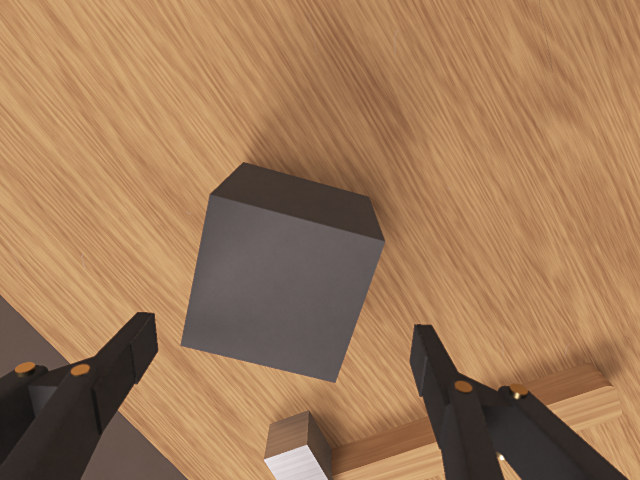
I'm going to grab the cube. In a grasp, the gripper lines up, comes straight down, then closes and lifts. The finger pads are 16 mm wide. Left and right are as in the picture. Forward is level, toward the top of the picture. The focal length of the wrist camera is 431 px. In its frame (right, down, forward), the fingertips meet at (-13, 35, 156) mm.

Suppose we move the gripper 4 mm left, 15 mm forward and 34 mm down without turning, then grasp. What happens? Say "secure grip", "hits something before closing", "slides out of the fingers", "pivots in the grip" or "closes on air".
secure grip

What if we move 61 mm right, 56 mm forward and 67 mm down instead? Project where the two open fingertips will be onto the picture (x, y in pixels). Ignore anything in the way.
(326, 149) and (526, 157)

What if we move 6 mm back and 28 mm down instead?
(183, 307) and (398, 316)

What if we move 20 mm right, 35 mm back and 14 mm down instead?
(228, 387) and (448, 396)

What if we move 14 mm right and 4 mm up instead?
(192, 338) and (453, 350)

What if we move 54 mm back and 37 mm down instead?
(199, 386) and (389, 395)

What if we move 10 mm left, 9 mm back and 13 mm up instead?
(115, 376) and (385, 388)

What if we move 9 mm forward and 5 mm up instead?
(147, 318) and (416, 330)

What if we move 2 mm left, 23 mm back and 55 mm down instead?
(199, 311) and (384, 319)
